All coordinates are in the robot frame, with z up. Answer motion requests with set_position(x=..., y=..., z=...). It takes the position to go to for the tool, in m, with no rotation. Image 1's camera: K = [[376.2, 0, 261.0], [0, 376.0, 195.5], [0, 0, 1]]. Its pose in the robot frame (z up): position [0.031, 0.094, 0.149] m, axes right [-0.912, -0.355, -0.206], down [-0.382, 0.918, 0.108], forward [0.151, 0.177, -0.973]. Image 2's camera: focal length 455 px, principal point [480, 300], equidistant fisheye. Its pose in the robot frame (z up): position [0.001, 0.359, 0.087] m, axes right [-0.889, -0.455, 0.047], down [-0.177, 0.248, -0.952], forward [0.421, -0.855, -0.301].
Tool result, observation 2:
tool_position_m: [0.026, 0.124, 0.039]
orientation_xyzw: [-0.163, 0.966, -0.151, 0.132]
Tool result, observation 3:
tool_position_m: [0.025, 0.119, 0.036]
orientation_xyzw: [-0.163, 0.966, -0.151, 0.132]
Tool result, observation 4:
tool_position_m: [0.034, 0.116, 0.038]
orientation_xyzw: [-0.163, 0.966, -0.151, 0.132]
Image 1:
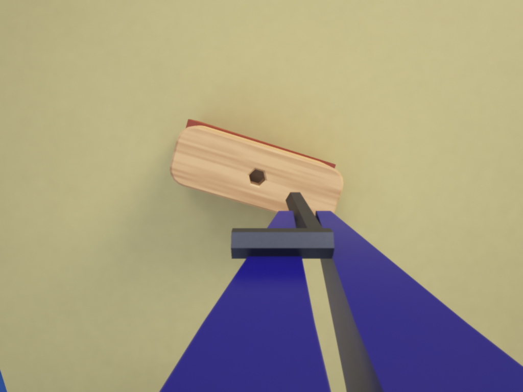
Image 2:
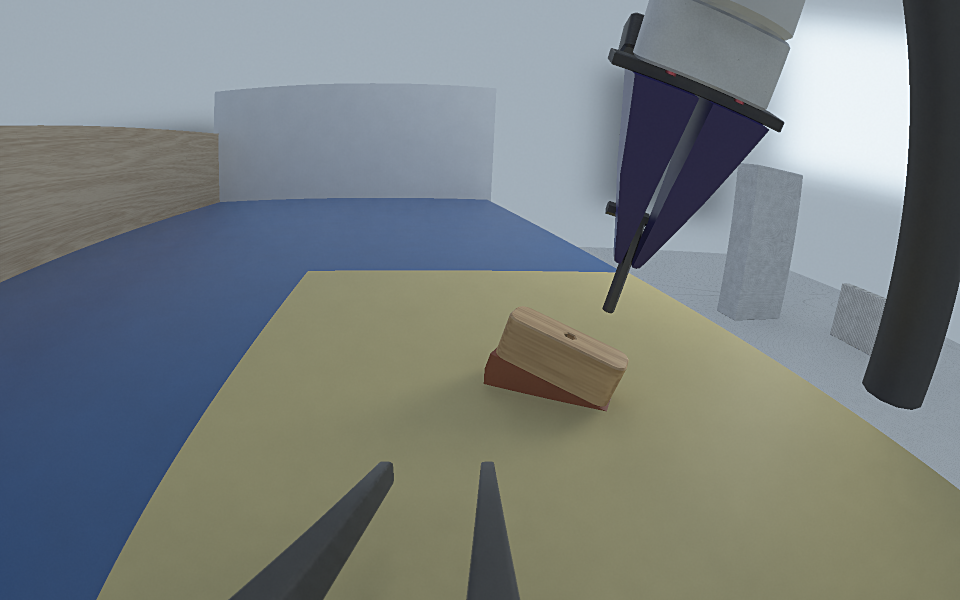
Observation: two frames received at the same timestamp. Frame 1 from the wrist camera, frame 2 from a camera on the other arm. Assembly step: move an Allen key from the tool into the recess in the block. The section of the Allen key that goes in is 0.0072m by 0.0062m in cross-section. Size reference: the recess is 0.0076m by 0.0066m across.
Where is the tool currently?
[0.034, 0.116, 0.038]

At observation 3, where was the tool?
[0.025, 0.119, 0.036]

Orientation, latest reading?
[-0.163, 0.966, -0.151, 0.132]

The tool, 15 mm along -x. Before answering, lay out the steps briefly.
Now at [0.034, 0.116, 0.038]
Move by [-0.015, 0.000, 0.000]
x: 0.034 - 0.015 = 0.019
y: 0.116 + 0.000 = 0.116
z: 0.038 + 0.000 = 0.038
So: set_position(x=0.019, y=0.116, z=0.038)
